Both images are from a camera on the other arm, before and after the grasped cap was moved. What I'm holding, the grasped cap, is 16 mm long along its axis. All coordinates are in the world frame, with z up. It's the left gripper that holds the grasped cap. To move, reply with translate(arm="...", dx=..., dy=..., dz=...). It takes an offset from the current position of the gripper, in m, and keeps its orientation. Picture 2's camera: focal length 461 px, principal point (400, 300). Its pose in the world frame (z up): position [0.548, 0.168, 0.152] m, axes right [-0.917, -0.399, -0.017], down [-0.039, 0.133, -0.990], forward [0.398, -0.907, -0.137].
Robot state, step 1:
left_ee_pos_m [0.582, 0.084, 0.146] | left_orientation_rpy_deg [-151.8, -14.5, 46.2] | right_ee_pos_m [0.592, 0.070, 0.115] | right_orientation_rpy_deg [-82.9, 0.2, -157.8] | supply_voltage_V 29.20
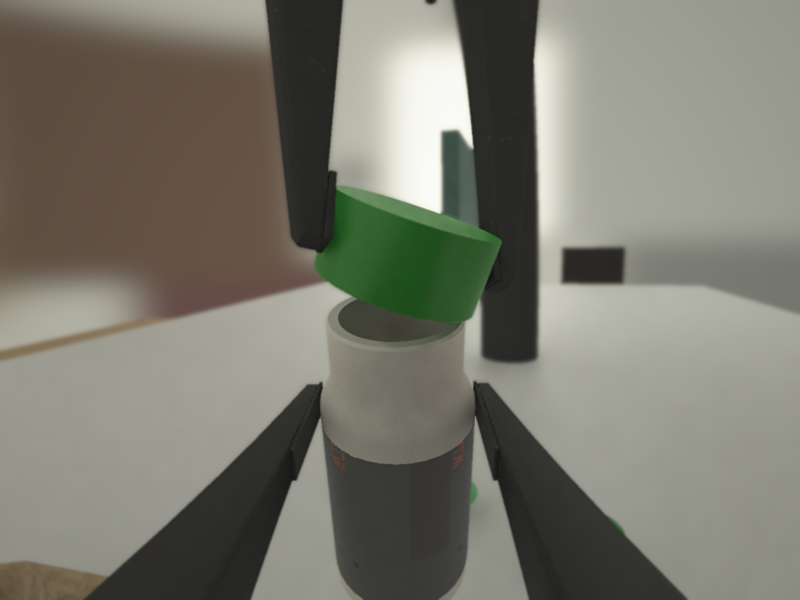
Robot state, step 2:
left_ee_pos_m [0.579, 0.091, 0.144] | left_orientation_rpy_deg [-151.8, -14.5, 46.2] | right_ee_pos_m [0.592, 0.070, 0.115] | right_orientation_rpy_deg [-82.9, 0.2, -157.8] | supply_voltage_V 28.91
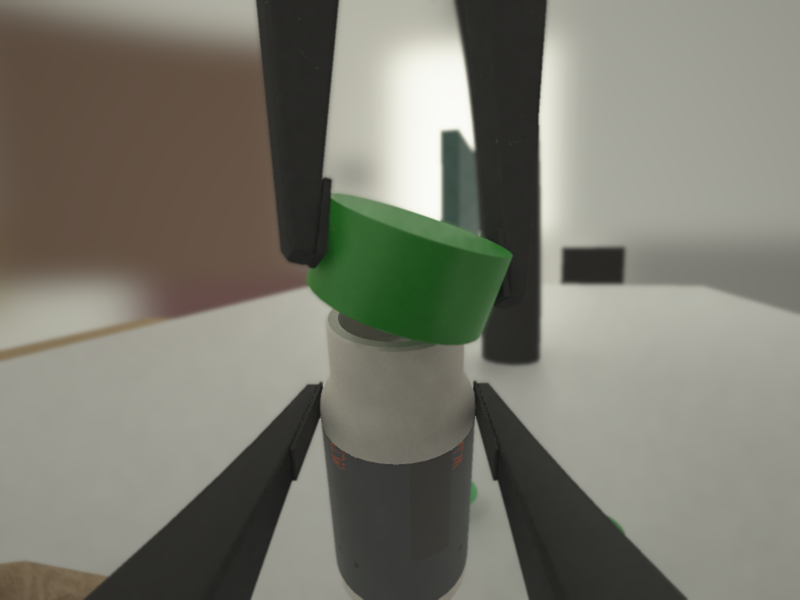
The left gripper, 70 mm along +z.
translate(arm="left", dx=0.000, dy=0.000, dz=0.070)
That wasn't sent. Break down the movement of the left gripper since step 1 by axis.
[-0.003, 0.007, -0.002]
